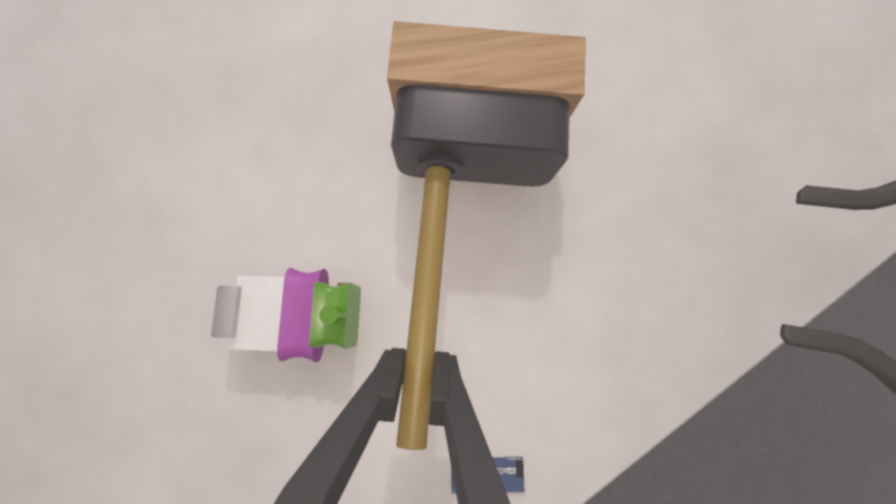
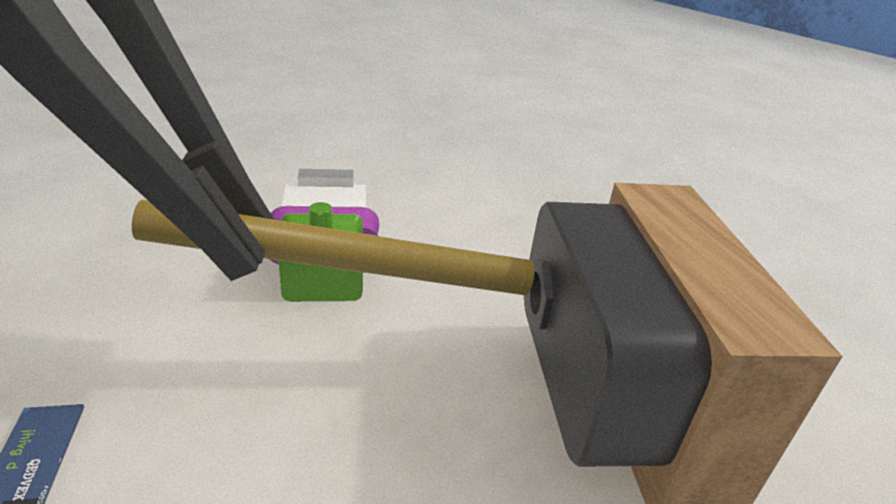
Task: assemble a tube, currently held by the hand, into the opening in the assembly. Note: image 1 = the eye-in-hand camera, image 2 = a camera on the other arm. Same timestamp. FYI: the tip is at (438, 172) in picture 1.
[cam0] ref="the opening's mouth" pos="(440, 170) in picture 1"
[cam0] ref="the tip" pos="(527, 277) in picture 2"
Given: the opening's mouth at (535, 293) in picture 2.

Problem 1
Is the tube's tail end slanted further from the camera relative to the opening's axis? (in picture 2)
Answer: no
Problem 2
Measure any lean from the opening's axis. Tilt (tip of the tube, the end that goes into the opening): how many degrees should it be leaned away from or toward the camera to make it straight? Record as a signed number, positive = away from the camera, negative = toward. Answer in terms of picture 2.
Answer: -5°
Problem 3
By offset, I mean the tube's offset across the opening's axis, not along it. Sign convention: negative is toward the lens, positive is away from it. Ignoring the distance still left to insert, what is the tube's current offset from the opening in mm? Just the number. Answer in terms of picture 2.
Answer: -2.8
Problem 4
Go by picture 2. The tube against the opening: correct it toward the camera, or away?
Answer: away
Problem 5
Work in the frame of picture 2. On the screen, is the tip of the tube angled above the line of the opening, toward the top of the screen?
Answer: No
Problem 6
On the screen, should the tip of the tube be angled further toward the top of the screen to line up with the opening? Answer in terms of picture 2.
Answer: Yes
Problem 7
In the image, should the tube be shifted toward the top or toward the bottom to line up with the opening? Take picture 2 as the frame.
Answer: Toward the bottom
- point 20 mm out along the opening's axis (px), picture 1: (437, 206)
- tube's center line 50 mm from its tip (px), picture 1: (428, 266)
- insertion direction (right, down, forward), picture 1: [0.08, -0.98, 0.17]
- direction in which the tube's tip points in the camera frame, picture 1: [0.08, -0.95, 0.31]
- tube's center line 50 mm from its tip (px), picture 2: (386, 256)
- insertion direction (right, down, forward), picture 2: [0.99, 0.03, 0.12]
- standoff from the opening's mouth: 3.7 mm
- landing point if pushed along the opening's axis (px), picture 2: (537, 277)
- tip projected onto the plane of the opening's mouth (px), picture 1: (438, 165)
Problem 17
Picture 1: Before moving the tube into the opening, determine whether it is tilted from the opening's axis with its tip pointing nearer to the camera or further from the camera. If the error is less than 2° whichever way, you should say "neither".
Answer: further
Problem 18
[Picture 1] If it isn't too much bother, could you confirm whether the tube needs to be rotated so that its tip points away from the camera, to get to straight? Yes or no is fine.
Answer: No
